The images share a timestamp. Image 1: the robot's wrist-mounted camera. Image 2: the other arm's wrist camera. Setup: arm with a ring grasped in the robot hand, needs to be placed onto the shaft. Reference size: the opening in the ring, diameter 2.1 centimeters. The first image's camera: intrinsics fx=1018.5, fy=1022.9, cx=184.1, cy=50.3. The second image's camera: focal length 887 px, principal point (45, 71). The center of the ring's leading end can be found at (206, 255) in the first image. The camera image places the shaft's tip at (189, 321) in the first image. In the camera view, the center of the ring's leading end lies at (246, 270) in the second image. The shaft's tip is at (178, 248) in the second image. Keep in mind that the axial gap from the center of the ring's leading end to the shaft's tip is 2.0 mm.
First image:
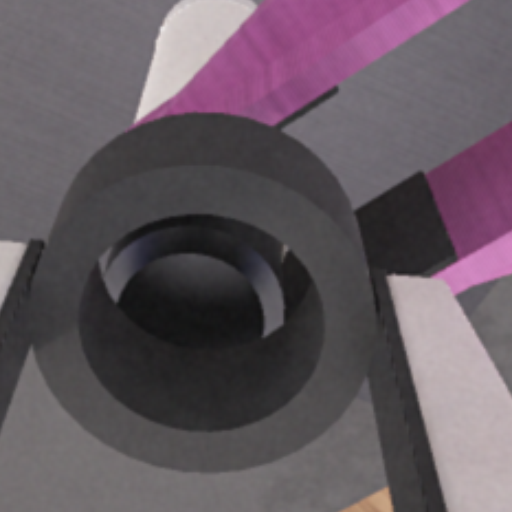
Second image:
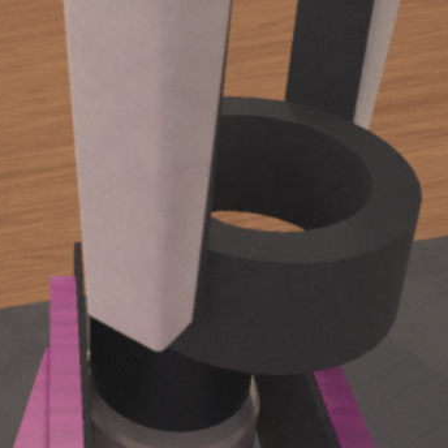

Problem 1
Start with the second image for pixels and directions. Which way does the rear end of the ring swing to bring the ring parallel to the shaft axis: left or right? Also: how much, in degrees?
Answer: 0.0°

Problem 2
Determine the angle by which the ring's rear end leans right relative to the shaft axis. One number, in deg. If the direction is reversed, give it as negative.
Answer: 0.0
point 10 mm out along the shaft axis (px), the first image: (183, 381)
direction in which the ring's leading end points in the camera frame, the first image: [0.06, -0.29, 0.95]

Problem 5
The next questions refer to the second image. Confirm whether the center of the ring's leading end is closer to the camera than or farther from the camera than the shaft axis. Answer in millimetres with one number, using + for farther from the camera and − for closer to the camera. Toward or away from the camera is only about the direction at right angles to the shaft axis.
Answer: -4.9

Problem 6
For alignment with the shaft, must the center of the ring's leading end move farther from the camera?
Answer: yes

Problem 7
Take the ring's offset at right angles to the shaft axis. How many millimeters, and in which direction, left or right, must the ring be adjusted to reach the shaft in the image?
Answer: 7.2 mm, left
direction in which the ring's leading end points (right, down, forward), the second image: [0.00, 0.90, 0.44]
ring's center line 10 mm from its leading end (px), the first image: (201, 311)
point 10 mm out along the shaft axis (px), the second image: (184, 170)

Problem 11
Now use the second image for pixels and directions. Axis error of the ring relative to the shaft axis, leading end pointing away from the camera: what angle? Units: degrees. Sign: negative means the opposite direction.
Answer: 0.0
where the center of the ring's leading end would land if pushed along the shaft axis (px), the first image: (207, 245)
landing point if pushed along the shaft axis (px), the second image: (244, 286)

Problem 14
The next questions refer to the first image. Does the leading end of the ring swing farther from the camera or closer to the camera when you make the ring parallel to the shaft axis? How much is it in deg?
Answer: 0.0°

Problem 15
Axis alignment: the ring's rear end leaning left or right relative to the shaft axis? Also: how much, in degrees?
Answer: 0.0°

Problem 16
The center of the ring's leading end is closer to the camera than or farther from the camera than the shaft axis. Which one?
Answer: closer

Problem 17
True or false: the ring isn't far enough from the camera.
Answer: True
